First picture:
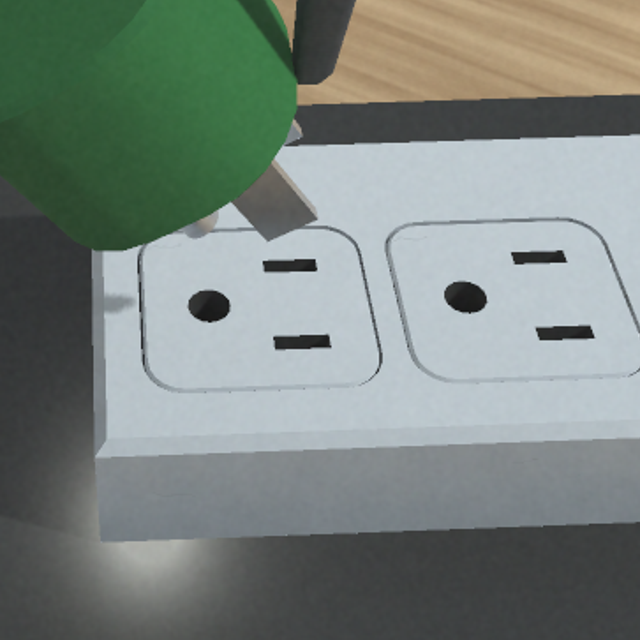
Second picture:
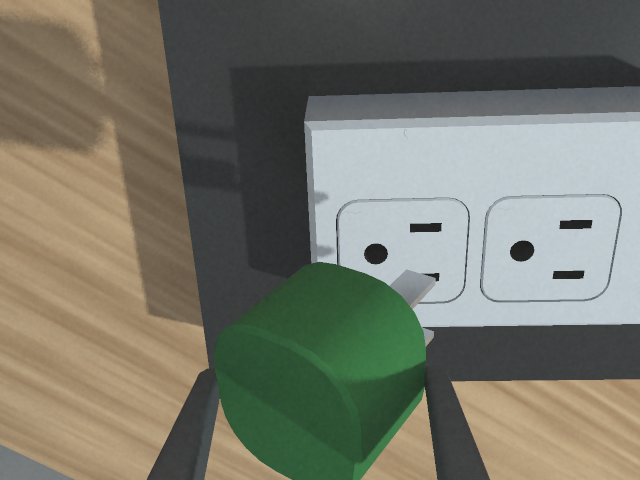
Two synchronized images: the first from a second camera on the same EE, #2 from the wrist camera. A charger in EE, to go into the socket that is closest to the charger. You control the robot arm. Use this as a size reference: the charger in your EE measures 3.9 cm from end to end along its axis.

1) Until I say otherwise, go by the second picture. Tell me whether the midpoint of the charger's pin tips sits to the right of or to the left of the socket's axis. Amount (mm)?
2.1 mm left

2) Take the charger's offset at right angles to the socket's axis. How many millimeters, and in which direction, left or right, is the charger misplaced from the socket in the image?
2.1 mm, left

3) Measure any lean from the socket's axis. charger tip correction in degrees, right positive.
-33

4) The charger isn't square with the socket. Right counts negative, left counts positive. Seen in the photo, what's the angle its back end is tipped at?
33°
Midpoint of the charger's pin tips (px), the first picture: (246, 203)
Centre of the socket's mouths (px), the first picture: (255, 304)
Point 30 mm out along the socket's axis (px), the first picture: (272, 123)
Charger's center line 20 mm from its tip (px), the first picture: (152, 99)
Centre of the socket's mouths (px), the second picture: (402, 253)
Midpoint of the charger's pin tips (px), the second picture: (398, 295)
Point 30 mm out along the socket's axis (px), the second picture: (414, 329)
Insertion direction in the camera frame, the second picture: [0.03, -0.45, 0.89]
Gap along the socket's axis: 18.0 mm
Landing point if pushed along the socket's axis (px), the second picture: (392, 253)
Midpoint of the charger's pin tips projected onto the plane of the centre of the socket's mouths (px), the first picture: (238, 304)

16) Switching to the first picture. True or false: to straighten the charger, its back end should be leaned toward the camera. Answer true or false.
false

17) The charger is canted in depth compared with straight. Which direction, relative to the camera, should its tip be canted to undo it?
Toward the camera

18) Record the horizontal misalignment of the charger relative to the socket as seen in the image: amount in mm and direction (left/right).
2.1 mm left

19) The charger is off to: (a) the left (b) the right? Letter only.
a
